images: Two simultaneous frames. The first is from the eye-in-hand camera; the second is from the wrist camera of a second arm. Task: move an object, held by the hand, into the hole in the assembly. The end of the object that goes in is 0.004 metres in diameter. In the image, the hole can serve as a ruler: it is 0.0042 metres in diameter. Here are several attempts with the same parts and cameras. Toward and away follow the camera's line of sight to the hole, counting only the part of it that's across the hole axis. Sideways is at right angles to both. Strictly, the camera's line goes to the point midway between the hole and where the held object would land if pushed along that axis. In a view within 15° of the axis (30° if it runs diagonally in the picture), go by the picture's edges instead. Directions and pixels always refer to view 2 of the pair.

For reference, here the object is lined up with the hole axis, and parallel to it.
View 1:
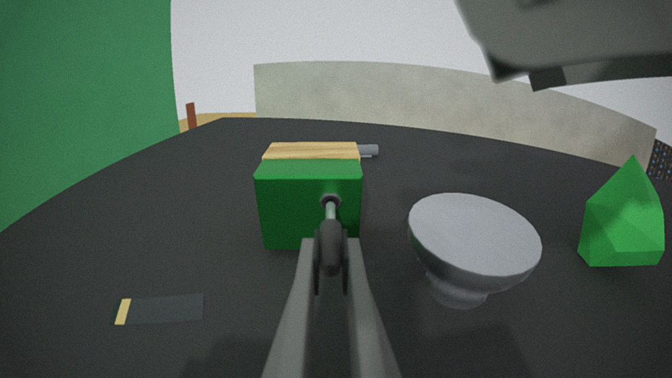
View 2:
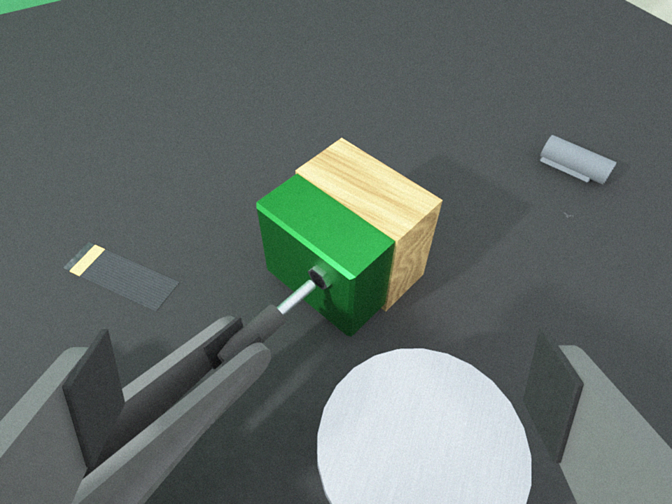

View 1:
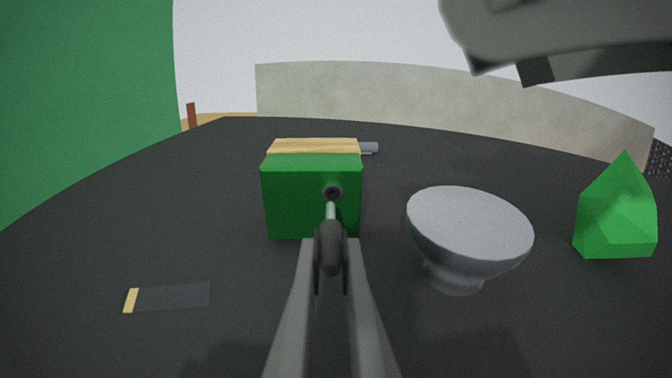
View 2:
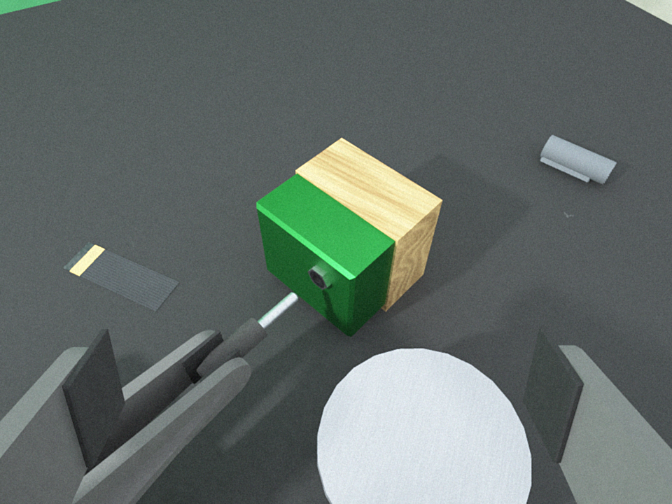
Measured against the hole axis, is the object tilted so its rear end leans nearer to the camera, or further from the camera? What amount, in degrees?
0°

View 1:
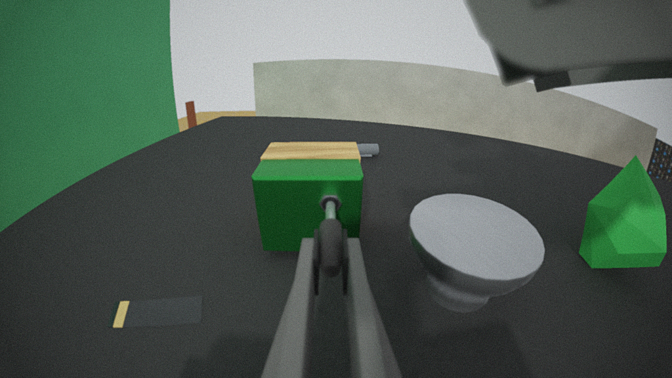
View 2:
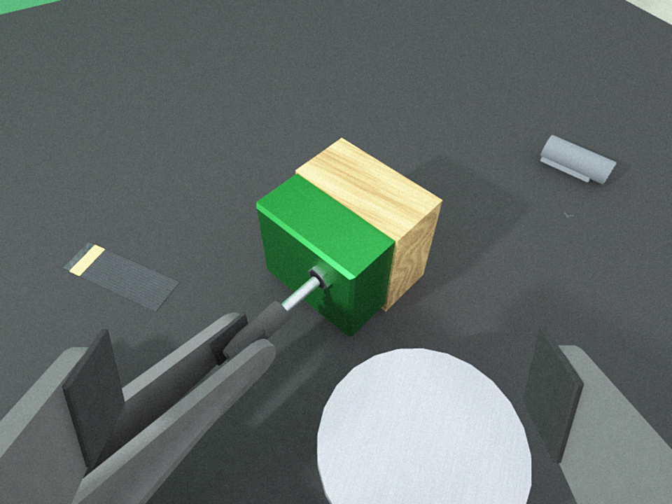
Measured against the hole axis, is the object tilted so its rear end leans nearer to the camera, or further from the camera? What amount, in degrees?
0°
